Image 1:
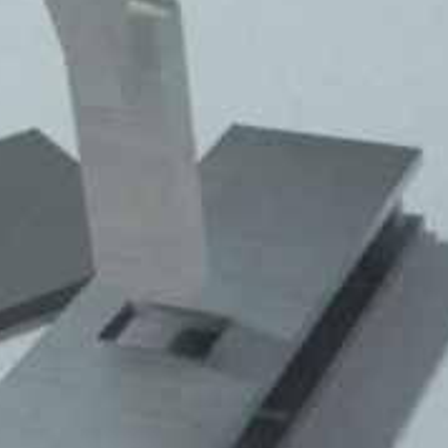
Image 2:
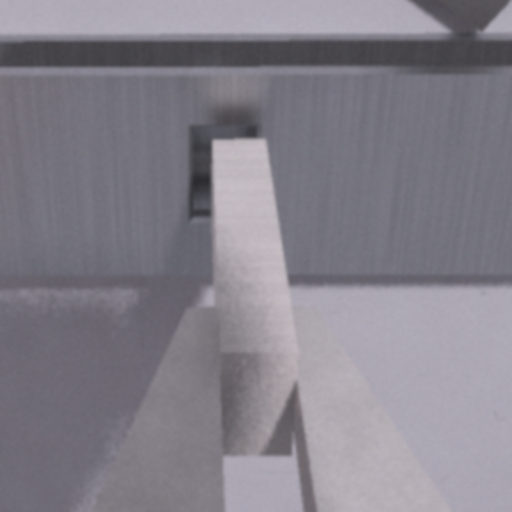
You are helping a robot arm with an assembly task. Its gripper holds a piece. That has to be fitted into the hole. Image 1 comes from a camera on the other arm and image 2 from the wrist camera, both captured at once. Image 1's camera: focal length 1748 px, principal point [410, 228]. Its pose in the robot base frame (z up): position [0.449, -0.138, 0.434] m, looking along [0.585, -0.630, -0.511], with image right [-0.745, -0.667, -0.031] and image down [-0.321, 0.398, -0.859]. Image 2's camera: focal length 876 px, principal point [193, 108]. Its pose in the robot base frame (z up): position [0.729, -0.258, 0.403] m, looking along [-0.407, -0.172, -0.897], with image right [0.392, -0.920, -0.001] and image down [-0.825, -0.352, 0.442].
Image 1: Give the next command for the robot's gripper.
Move the piece 1.2 mm to the right and 3.2 mm nearer to the camera. Then slide it straight in.
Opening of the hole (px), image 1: [166, 327]
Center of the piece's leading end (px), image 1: [154, 286]
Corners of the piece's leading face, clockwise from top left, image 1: [122, 265], [209, 279], [187, 307], [98, 292]
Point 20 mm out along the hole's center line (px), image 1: [154, 229]
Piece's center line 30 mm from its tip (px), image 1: [135, 134]
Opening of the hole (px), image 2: [224, 175]
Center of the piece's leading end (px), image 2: [238, 181]
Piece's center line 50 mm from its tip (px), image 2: [255, 388]
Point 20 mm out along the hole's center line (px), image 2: [228, 237]
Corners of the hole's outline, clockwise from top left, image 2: [192, 128], [257, 128], [254, 219], [193, 219]
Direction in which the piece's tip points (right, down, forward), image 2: [0.00, -0.44, 0.90]
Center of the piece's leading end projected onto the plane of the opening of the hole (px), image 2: [236, 162]
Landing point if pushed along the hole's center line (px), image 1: [158, 318]
